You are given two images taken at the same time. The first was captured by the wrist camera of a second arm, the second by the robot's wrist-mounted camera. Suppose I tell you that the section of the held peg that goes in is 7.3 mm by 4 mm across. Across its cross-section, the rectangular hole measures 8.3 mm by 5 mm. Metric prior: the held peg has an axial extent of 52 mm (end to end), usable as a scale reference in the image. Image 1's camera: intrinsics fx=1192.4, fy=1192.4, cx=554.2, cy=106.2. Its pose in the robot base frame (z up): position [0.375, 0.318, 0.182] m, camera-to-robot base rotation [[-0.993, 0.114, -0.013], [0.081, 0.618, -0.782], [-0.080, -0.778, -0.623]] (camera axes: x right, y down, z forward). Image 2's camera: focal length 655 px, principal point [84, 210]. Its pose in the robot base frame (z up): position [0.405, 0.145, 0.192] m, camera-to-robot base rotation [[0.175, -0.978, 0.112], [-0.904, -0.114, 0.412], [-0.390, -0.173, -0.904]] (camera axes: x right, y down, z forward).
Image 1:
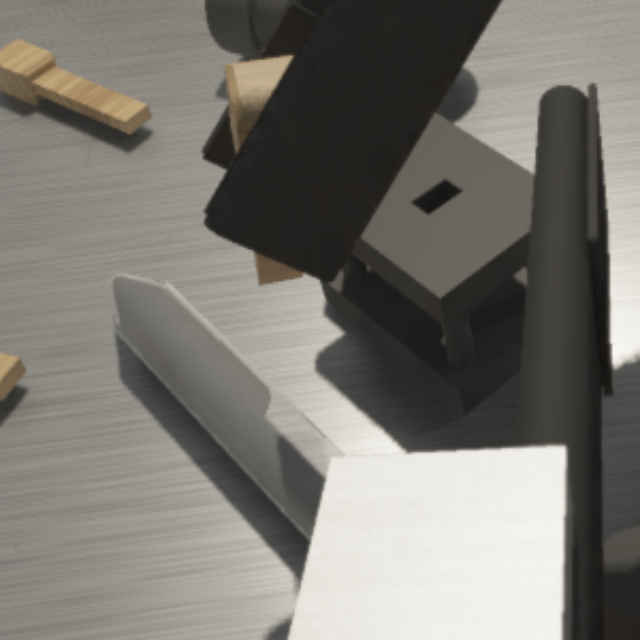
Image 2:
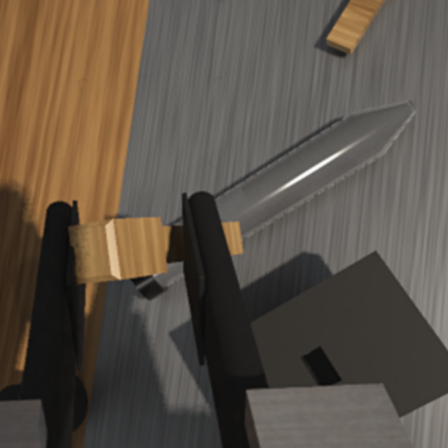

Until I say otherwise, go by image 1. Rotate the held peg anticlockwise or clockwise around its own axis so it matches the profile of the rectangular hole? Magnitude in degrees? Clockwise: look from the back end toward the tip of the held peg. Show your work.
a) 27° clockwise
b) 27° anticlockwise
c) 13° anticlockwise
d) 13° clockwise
Across its tip, its midline runs from [257, 275] to [301, 266]
Matched to the rectangular hole, that would run from [261, 283] to [297, 258]
So it's rolled about 27° clockwise
=> b
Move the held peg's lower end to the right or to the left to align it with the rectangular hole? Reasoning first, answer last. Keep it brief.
Tip at [279, 271], rectangular hole at [436, 196]
Gap along the axis ≈ 7.3 mm
Pushed straight in, it lands at [288, 300]
Its miss has a component of 168.9 px to the left
Scale that way ≈ 5.69 px/mm
Offset = 168.9 / 5.69 = 29.7 mm
=> Right
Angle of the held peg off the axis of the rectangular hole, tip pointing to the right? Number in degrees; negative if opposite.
-9
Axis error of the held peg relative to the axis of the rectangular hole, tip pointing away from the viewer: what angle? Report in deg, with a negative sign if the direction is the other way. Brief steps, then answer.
If it were straight, the held peg would be seen about 47° from end-on
It's seen about 28° from end-on
Its back end leans 47 - 28 = 19° toward the viewer, so its tip points away from the viewer
=> 19
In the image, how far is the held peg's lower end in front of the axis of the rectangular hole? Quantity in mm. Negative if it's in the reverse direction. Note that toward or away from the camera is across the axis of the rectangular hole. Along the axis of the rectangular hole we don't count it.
16.1
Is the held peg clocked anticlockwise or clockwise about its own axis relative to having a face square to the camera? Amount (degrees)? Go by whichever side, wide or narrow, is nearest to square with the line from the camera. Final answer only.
Anticlockwise, 7°
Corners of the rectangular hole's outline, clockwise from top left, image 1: [411, 202], [445, 179], [462, 190], [428, 214]
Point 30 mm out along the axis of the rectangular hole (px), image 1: [411, 67]
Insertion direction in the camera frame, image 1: [0.08, 0.78, 0.62]
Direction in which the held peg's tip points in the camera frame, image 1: [-0.16, 0.59, 0.79]
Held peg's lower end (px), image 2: [233, 238]
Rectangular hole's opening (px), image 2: [320, 368]
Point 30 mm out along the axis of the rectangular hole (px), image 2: [310, 375]
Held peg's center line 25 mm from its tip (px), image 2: [174, 244]
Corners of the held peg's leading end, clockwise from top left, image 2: [223, 223], [239, 221], [243, 253], [227, 255]
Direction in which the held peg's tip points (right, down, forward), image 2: [0.65, -0.02, 0.76]
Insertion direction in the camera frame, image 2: [0.39, 0.17, 0.90]
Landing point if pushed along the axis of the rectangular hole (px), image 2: [238, 242]
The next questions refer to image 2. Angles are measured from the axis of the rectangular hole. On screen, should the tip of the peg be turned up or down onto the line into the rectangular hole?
down
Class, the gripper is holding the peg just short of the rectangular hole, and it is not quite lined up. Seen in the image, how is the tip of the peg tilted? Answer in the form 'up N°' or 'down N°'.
up 9°
